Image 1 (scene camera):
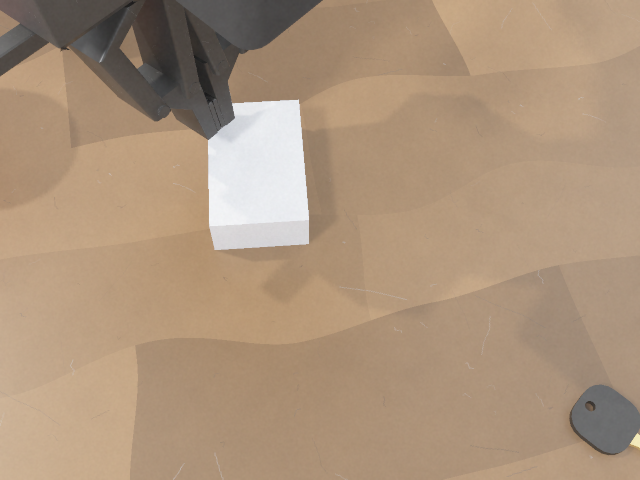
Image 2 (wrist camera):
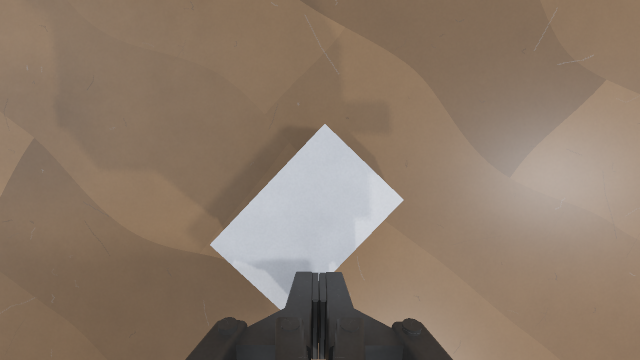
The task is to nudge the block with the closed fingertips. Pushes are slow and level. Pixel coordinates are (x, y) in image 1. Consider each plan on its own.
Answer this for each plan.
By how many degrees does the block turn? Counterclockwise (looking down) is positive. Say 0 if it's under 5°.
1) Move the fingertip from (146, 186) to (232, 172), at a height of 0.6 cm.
-7
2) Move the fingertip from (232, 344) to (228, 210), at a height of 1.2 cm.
-20
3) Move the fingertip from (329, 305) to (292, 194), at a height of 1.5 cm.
19
